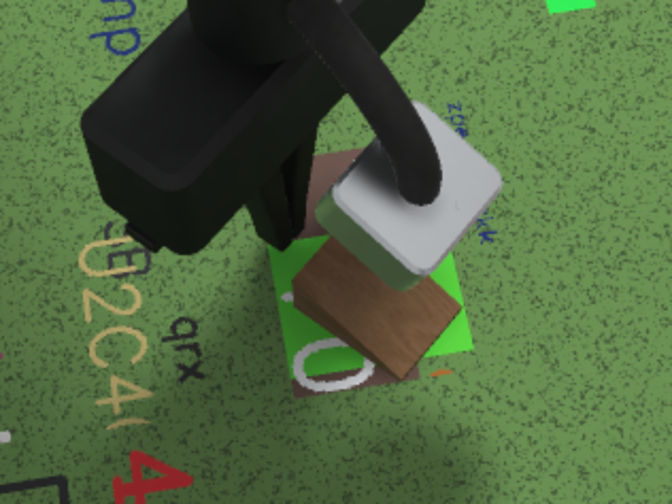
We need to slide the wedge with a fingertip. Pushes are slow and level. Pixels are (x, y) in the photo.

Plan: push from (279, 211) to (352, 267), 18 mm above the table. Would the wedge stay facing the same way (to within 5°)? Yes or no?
Yes
